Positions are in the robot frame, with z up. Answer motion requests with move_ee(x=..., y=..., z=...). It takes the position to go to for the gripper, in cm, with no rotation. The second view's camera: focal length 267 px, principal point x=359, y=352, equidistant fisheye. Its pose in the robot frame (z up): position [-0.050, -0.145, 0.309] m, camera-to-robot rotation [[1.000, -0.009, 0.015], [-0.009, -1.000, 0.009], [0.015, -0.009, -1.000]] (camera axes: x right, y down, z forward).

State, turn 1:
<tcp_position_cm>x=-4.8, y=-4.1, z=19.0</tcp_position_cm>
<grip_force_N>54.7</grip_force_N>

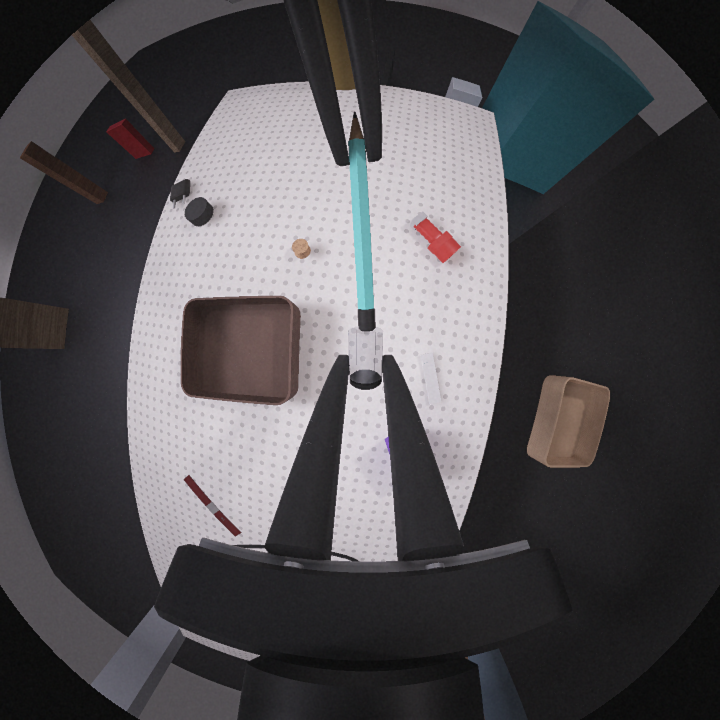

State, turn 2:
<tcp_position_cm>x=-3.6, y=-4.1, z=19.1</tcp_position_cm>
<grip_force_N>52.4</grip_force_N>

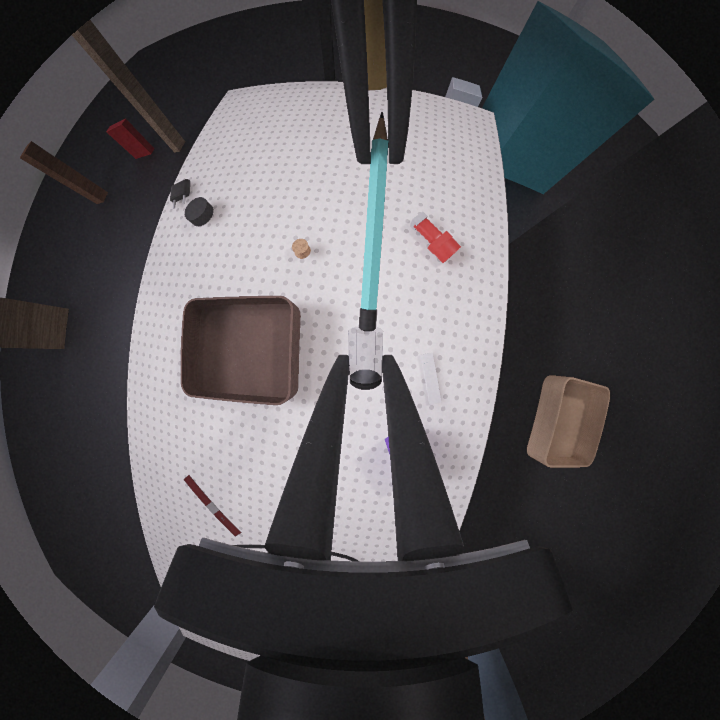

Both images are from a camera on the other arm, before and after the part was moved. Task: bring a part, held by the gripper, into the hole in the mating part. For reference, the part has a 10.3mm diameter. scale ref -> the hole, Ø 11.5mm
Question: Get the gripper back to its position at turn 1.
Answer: move_ee(x=-4.8, y=-4.1, z=19.0)
